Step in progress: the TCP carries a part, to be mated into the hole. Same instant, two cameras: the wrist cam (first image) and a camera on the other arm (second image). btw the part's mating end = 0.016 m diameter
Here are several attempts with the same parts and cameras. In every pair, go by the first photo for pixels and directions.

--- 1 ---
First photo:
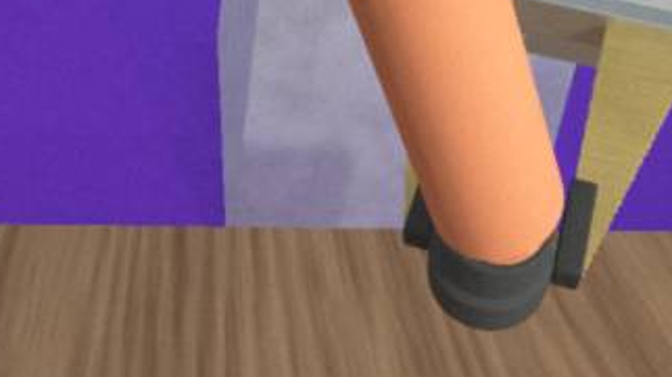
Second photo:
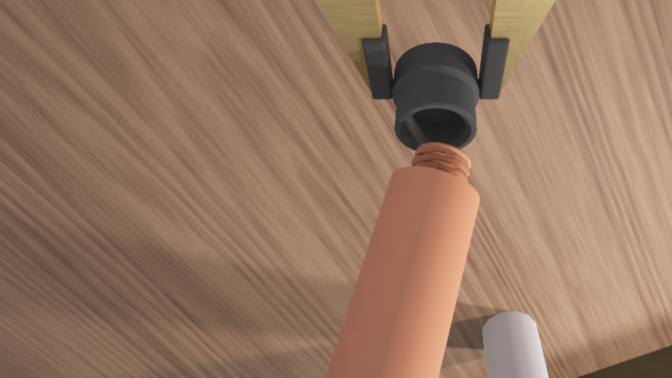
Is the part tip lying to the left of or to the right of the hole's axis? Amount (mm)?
1.9 mm right

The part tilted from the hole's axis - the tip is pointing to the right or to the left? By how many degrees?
14° right

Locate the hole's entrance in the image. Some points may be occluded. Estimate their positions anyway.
(496, 219)

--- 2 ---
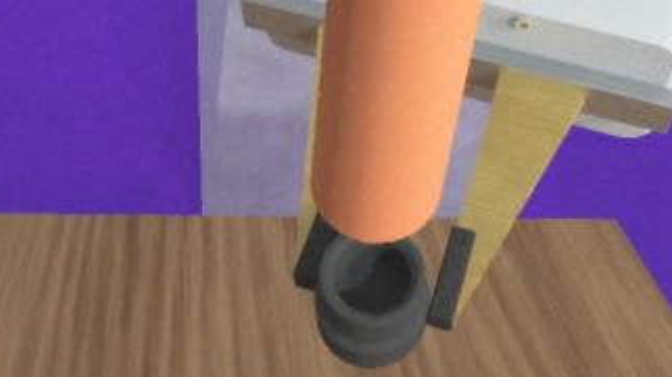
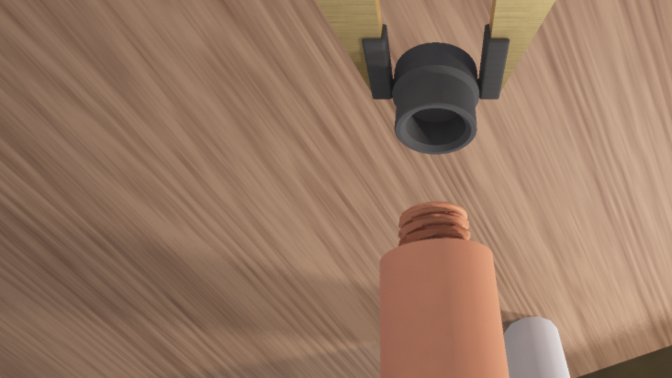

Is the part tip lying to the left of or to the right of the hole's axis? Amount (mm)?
0.0 mm

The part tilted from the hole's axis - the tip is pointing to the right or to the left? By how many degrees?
4° left

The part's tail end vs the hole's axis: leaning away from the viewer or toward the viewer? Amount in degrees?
1° toward

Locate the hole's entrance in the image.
(372, 272)

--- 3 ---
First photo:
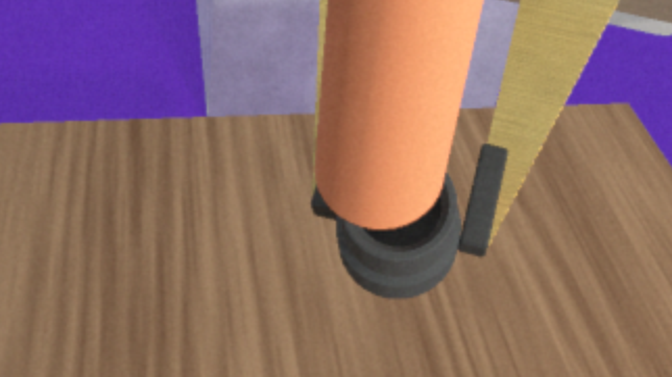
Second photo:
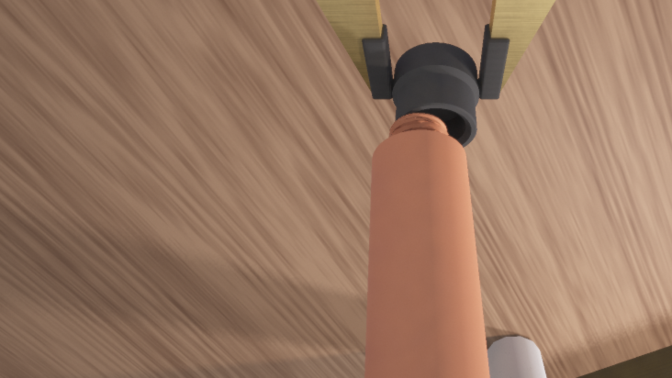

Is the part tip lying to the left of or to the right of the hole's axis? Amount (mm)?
4.3 mm left

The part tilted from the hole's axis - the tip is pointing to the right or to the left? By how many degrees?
4° left

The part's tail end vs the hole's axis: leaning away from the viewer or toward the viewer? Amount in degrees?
3° away

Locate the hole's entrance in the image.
(398, 202)

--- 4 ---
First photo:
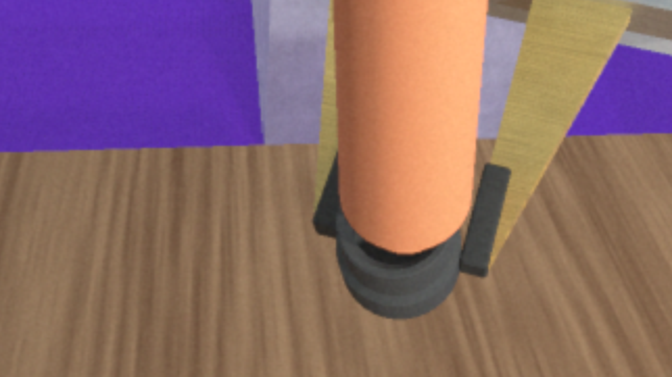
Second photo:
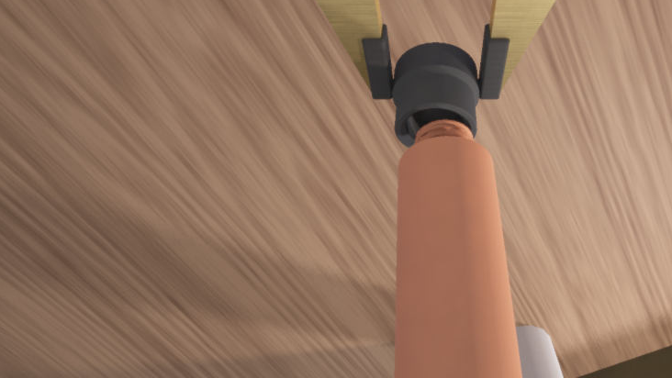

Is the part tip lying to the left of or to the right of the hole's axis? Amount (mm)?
2.1 mm right

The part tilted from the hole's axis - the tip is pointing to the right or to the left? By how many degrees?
4° left

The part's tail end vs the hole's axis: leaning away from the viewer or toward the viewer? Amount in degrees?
5° away

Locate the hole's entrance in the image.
(394, 219)

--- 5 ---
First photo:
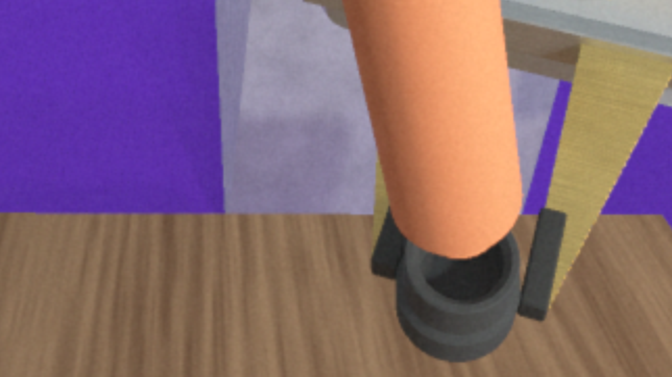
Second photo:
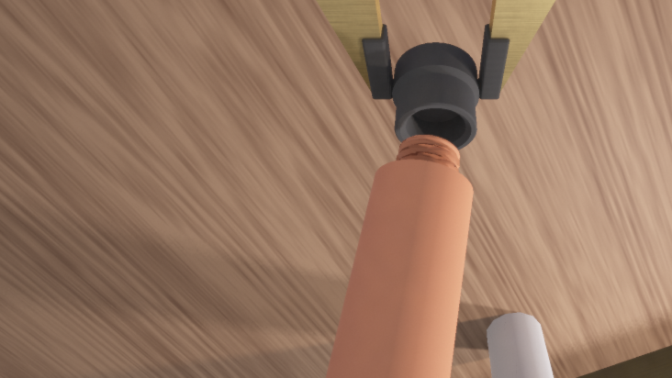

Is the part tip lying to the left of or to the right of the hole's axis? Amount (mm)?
1.2 mm left

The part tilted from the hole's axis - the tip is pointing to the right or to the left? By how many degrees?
8° right

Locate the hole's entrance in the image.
(462, 256)

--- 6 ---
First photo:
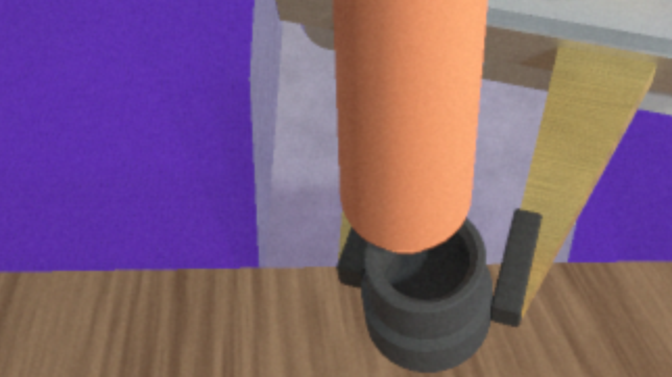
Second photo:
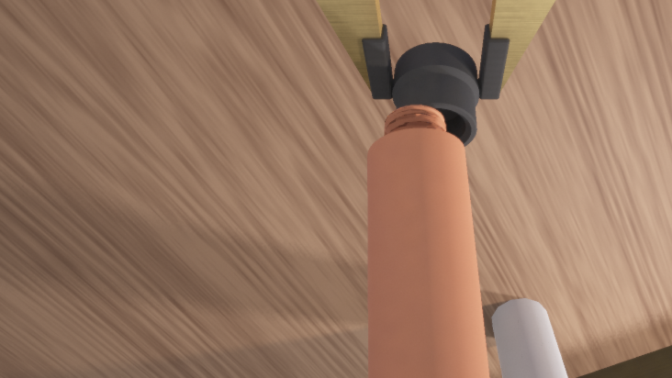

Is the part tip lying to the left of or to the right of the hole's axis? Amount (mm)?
3.1 mm left

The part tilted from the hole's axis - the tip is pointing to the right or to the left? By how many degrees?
3° left

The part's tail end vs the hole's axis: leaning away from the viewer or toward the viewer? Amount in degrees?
5° toward

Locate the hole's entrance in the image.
(424, 254)
